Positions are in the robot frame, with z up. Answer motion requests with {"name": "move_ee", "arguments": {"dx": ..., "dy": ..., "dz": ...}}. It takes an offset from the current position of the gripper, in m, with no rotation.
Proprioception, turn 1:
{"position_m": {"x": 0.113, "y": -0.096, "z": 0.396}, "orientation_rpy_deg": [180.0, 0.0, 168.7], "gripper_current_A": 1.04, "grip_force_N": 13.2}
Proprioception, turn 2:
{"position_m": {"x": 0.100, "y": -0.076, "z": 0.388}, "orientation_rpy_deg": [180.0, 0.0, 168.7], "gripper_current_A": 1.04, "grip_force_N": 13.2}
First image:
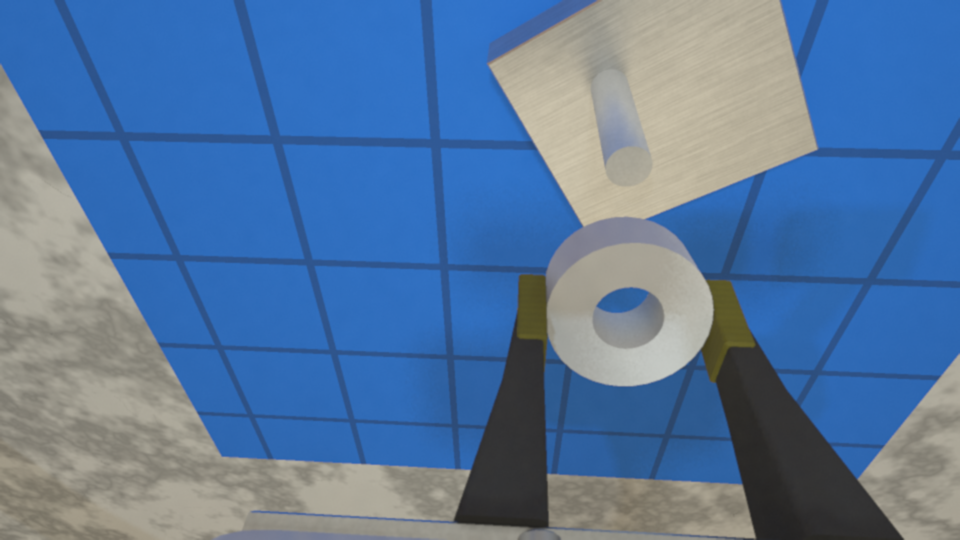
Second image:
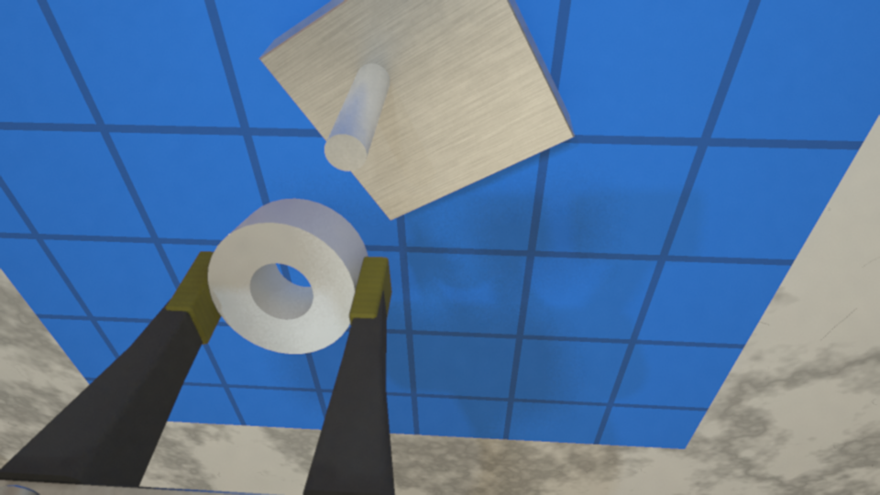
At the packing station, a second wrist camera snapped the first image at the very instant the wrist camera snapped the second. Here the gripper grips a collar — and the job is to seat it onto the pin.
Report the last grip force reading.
13.2 N
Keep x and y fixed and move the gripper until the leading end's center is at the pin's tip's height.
{"name": "move_ee", "arguments": {"dx": 0.000, "dy": 0.000, "dz": -0.030}}
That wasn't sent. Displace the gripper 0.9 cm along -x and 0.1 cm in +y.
{"name": "move_ee", "arguments": {"dx": -0.009, "dy": 0.001, "dz": 0.000}}
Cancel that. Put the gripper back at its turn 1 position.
{"name": "move_ee", "arguments": {"dx": 0.013, "dy": -0.020, "dz": 0.008}}
